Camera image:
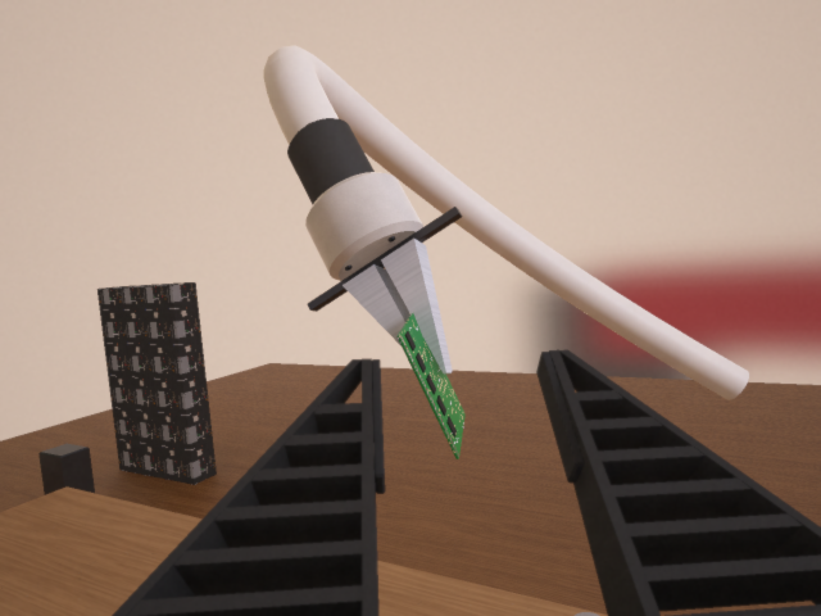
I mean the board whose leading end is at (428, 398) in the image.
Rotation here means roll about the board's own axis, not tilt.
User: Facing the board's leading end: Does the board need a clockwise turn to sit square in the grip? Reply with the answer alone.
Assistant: No
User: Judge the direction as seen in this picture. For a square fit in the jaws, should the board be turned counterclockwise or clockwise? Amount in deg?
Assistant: 8° counterclockwise
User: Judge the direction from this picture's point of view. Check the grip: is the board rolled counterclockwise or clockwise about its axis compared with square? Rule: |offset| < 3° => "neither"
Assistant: Clockwise
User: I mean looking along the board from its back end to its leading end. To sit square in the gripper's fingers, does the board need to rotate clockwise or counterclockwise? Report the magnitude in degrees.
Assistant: 8° clockwise
